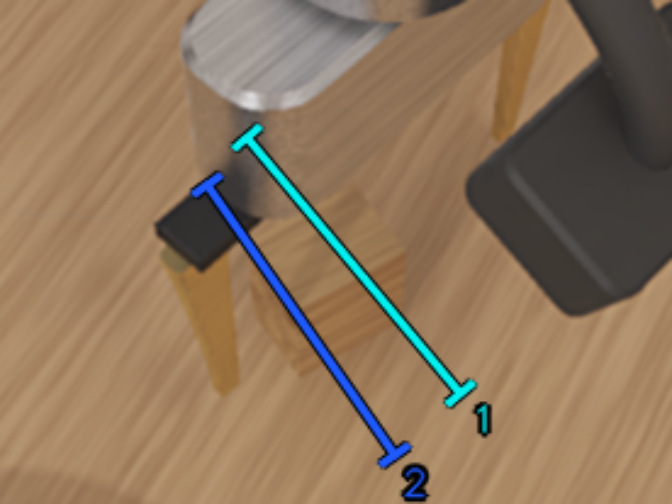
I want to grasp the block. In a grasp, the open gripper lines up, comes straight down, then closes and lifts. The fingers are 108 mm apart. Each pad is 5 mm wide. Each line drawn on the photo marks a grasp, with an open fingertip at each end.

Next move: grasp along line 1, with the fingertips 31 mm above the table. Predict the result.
It's held firmly, and lifts cleanly.
